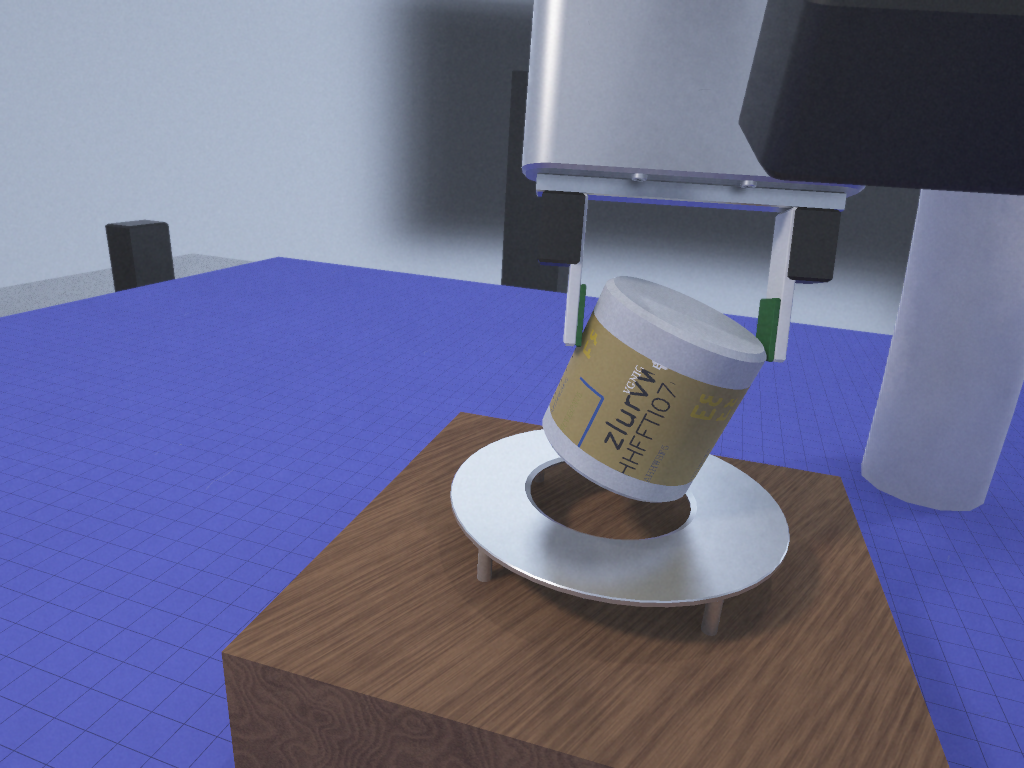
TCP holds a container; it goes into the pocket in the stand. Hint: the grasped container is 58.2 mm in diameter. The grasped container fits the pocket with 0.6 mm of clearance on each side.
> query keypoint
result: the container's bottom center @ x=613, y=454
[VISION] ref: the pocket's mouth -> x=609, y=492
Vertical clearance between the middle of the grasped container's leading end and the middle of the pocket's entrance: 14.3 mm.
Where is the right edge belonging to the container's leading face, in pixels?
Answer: x=680, y=484
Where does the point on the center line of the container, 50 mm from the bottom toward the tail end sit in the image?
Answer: x=675, y=336
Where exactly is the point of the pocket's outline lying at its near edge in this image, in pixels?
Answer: x=604, y=535
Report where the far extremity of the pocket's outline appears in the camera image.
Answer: x=613, y=457
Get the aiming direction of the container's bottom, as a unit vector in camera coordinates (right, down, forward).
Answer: [-0.36, 0.84, 0.40]
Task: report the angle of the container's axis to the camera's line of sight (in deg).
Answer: 65.0°
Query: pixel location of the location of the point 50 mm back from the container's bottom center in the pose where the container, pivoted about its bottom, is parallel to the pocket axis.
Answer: x=629, y=323
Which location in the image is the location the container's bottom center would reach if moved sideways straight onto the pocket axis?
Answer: x=614, y=457
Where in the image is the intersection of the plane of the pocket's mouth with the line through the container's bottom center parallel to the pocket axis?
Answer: x=608, y=488
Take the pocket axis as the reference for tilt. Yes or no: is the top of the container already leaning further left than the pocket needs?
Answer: no
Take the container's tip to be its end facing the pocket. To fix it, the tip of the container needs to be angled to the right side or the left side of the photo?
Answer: It needs to be angled to the right side.
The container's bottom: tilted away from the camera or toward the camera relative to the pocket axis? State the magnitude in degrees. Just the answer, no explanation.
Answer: Away, 1.1°
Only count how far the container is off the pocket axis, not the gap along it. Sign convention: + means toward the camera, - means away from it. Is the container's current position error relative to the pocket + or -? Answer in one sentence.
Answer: The error is -.
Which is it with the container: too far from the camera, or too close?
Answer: Too far from the camera, 2.8 mm.
